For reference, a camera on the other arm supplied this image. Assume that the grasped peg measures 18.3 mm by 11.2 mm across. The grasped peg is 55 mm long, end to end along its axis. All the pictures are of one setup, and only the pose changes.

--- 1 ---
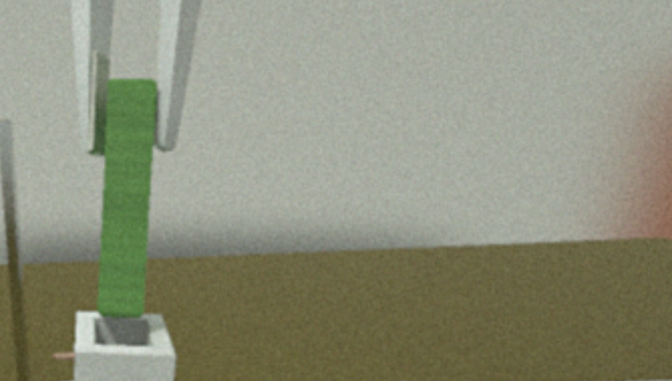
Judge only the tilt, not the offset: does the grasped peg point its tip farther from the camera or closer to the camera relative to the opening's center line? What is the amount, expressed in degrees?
Closer, 13.9°
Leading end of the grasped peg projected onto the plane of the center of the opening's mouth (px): (118, 323)

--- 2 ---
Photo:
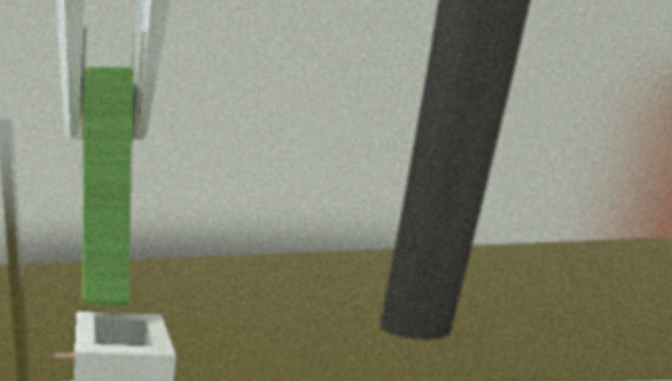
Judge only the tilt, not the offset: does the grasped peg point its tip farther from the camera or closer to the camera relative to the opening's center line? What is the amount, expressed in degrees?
Closer, 10.3°
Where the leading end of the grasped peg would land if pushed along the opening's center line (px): (103, 318)

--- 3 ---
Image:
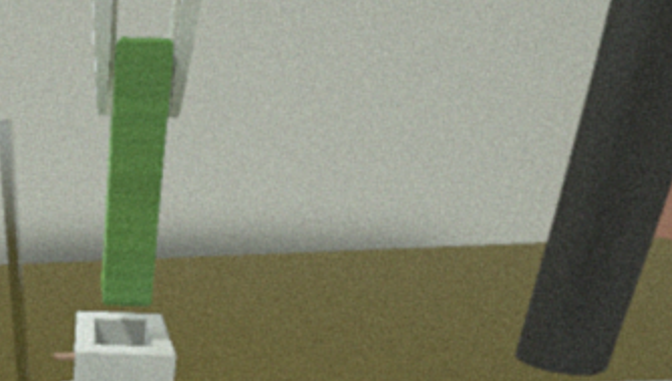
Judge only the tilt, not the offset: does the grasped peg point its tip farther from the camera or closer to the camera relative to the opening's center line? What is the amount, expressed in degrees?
0.0°
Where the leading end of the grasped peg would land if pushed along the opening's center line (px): (122, 331)

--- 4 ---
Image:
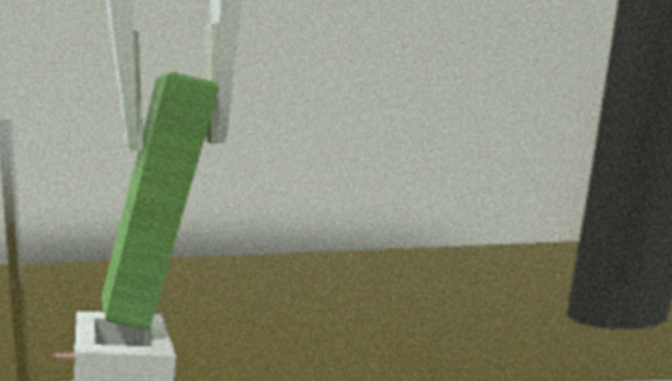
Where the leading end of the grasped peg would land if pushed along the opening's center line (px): (122, 328)

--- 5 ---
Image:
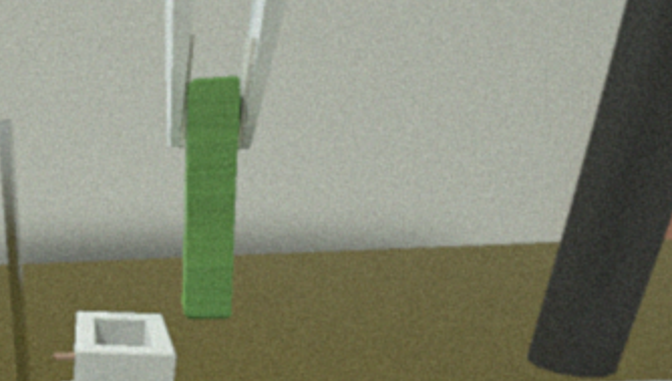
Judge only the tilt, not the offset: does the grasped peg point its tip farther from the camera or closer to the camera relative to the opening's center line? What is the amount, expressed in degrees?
Closer, 5.6°
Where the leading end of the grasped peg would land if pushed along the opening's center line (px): (203, 323)

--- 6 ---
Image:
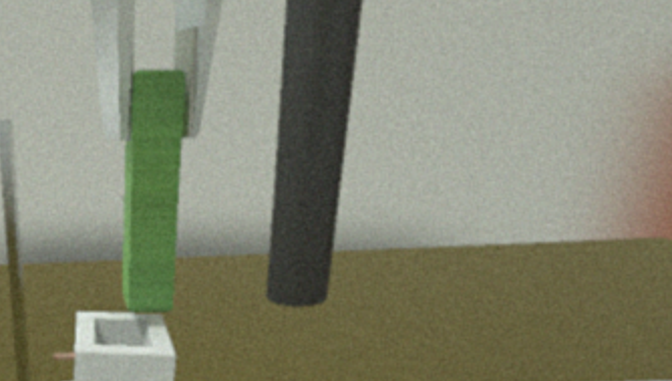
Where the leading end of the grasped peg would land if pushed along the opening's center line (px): (144, 317)

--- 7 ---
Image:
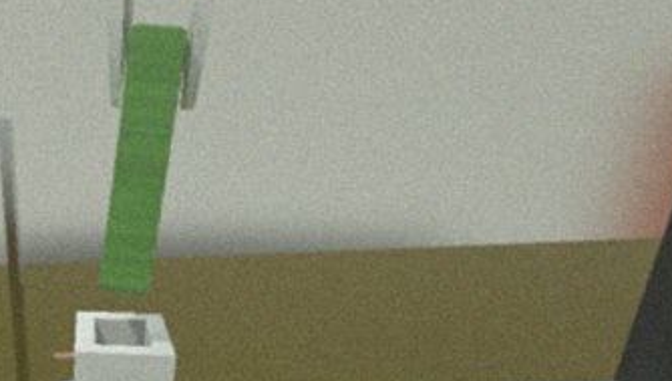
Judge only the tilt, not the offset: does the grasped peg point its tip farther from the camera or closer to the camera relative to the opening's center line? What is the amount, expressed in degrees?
Closer, 8.7°
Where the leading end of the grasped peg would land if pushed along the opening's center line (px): (122, 334)

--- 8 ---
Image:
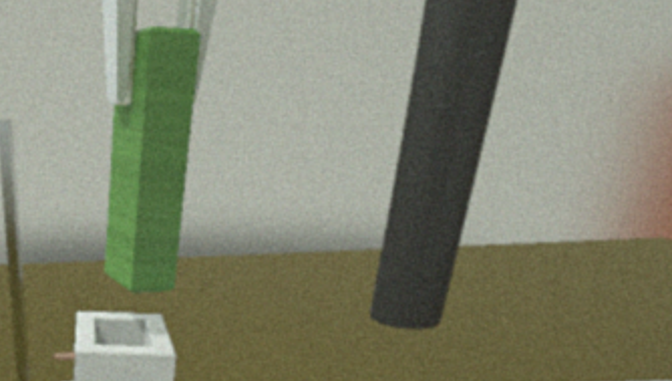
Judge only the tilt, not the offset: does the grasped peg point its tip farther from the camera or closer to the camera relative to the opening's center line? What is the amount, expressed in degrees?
0.0°
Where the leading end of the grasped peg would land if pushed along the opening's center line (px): (134, 326)
